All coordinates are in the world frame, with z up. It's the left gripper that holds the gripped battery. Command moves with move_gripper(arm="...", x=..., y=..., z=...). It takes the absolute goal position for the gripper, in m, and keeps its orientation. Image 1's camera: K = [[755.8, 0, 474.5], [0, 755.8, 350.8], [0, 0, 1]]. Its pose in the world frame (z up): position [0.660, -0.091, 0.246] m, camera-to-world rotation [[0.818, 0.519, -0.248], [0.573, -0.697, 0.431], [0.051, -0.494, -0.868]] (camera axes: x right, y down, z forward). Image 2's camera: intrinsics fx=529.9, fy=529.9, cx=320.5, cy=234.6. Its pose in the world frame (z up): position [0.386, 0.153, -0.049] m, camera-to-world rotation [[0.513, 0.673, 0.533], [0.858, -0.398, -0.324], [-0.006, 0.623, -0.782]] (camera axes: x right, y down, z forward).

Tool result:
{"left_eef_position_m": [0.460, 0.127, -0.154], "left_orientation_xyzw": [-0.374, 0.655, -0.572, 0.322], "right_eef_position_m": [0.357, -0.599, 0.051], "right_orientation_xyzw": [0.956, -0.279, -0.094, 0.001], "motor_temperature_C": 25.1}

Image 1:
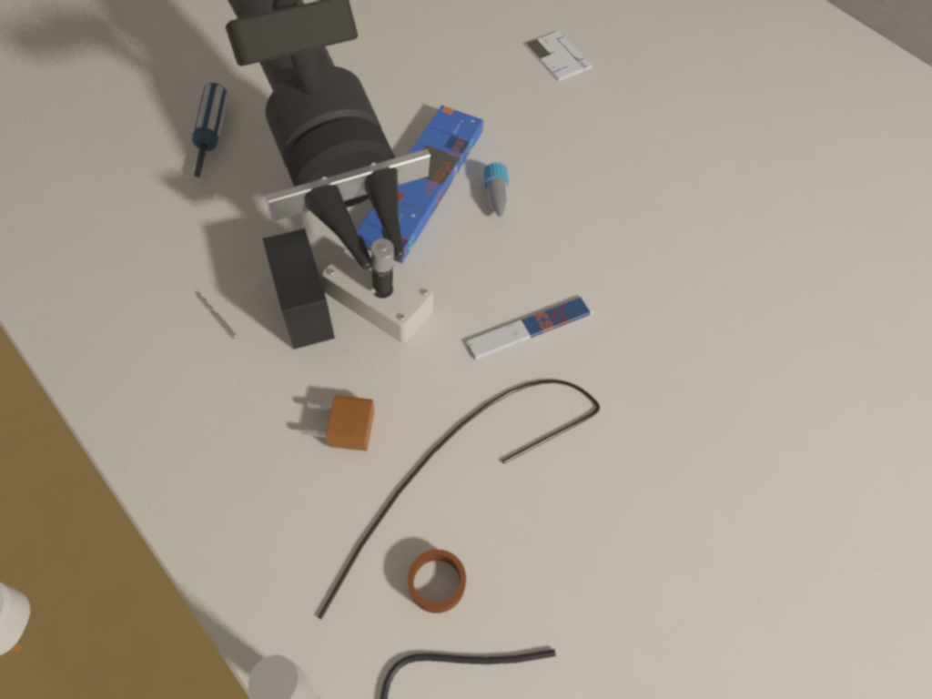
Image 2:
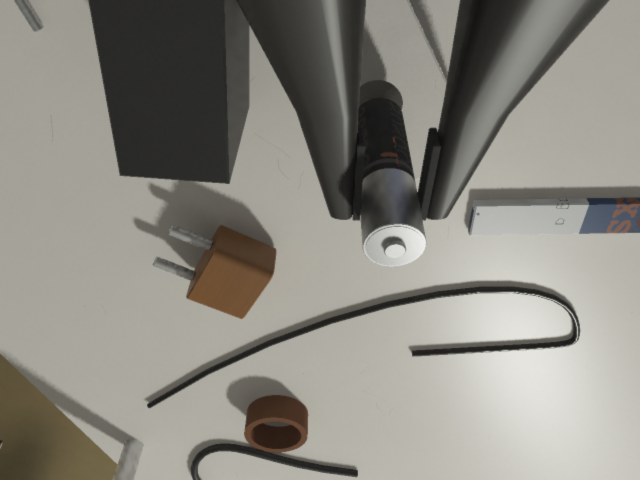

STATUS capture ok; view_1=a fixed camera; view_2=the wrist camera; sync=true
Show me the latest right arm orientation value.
[0.956, -0.279, -0.094, 0.001]
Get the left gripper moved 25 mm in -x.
move_gripper(arm="left", x=0.435, y=0.127, z=-0.154)
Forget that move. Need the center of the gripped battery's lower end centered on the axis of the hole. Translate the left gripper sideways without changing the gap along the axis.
move_gripper(arm="left", x=0.459, y=0.127, z=-0.154)
